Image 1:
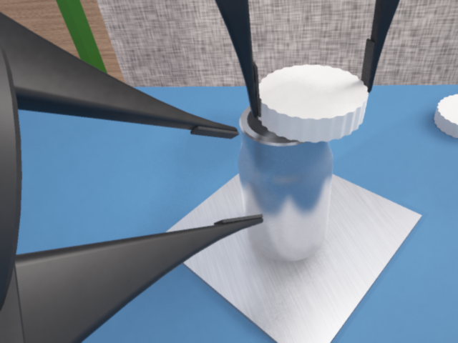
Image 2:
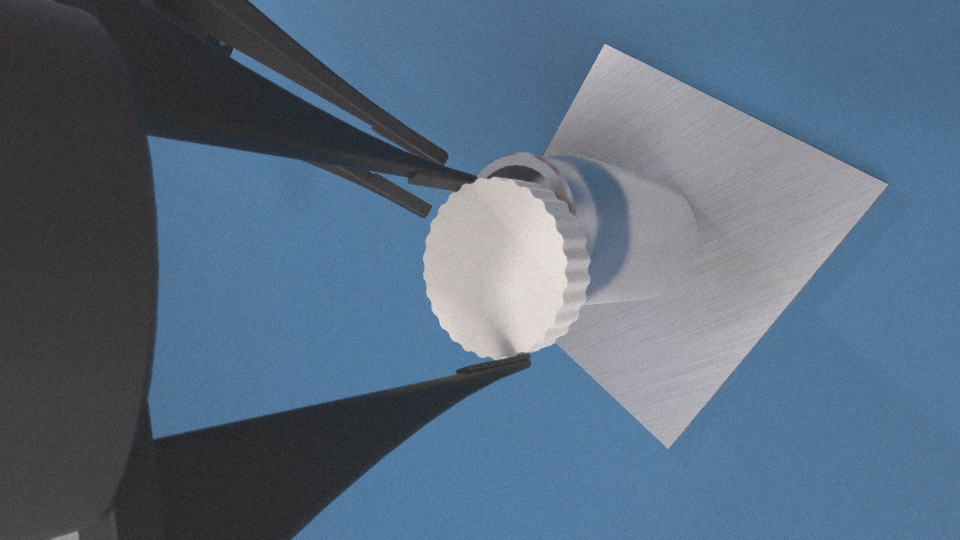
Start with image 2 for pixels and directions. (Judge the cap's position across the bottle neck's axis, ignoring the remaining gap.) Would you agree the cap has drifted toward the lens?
Yes
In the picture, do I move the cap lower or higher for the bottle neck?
Move it higher in the picture.
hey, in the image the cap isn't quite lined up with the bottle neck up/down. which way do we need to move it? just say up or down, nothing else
up
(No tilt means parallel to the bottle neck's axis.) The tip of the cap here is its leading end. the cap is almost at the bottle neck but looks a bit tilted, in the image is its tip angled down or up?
its tip is angled up.
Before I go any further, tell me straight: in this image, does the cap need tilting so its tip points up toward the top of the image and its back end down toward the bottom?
No
